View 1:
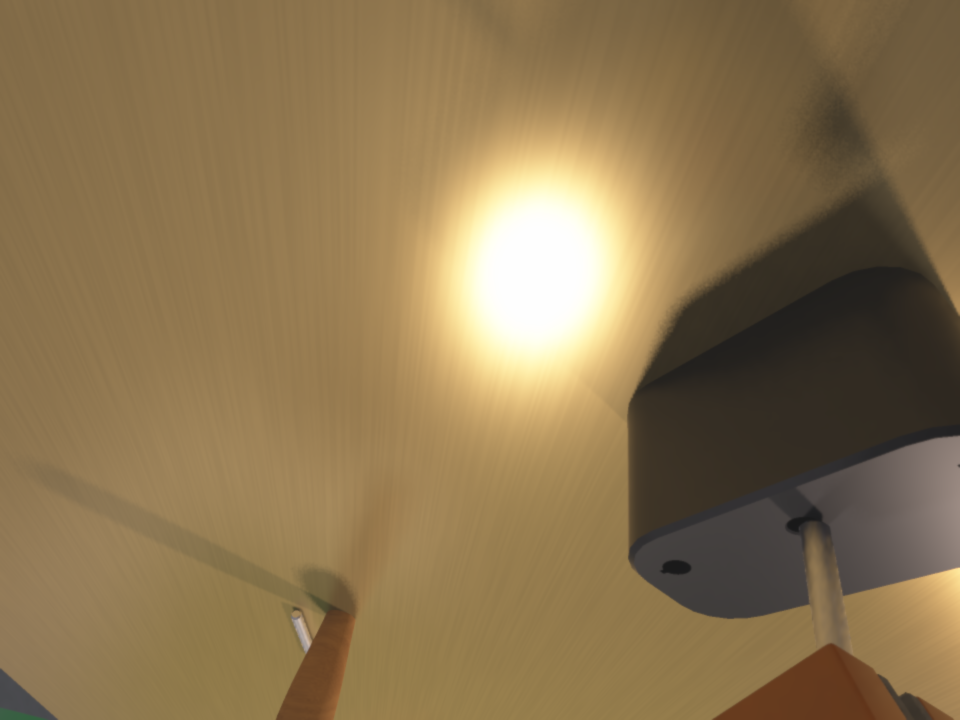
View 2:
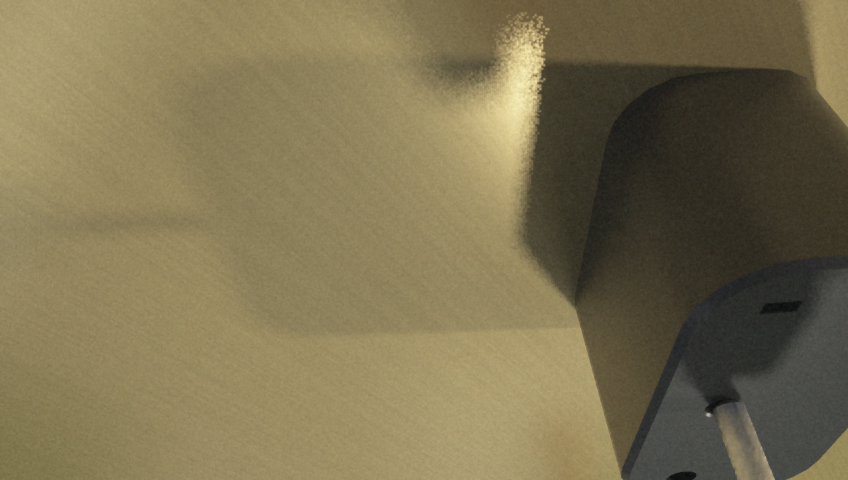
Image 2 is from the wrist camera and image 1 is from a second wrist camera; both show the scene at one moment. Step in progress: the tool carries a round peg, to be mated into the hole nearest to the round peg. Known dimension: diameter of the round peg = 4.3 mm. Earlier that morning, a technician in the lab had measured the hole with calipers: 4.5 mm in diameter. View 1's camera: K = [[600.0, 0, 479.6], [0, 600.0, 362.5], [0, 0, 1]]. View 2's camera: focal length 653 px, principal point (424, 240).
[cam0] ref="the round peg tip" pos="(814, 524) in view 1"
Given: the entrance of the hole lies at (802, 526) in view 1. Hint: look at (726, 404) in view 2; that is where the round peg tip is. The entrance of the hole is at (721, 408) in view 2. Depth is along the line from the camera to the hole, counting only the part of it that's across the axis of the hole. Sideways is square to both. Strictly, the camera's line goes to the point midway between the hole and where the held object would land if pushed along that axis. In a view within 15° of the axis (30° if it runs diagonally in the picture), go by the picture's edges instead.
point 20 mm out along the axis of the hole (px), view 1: (834, 654)
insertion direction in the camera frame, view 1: [0.17, -0.67, 0.72]
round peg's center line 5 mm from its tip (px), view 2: (740, 438)
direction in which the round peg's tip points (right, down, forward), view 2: [-0.08, -0.78, 0.61]
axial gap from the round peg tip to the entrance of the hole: 0.3 mm
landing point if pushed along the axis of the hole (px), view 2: (726, 402)
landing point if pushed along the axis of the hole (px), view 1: (813, 523)
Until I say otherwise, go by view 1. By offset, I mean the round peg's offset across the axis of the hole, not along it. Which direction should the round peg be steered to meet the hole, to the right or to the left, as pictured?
It should be steered to the left.
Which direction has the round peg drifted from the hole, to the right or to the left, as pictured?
It has drifted to the right.
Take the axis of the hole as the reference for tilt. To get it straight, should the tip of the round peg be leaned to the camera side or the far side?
Lean it 2.9° to the far side.
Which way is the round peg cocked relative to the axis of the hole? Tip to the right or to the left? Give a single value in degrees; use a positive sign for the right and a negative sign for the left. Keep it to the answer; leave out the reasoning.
4.6
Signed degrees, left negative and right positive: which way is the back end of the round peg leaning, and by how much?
-4.6°
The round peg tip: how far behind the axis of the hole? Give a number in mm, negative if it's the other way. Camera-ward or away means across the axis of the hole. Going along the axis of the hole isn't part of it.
-0.5
